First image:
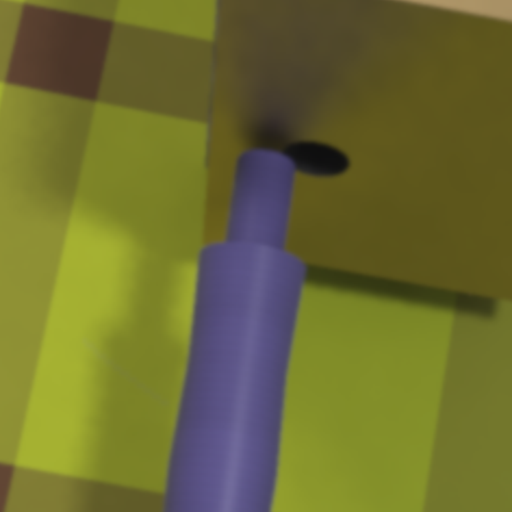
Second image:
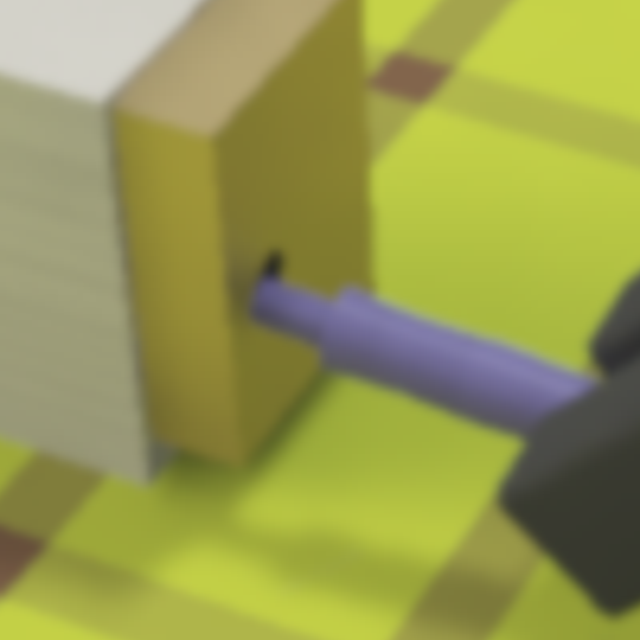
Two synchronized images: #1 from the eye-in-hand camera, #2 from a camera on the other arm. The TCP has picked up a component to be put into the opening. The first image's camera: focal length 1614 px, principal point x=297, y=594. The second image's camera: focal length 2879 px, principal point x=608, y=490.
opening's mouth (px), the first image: x=315, y=159
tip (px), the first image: x=266, y=162
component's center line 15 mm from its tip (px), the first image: x=238, y=357
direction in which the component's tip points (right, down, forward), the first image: [0.13, -0.98, 0.14]
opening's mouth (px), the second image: x=270, y=275
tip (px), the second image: x=260, y=301
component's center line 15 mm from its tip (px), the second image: x=409, y=355
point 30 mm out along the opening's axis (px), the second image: x=567, y=365
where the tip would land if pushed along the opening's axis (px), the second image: x=252, y=298
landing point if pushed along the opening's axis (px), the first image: x=268, y=151

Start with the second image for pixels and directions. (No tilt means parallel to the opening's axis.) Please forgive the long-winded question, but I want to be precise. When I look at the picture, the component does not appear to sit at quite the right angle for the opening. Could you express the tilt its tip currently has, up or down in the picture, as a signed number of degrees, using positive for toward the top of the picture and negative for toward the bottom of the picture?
+2.7°

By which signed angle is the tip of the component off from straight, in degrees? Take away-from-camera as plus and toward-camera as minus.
-5.1°

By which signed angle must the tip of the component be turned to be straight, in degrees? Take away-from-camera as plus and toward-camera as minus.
+5.1°

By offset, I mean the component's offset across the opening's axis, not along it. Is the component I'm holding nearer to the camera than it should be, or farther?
It's nearer than it should be.

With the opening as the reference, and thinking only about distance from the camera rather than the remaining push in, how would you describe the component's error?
Closer to the camera than the target
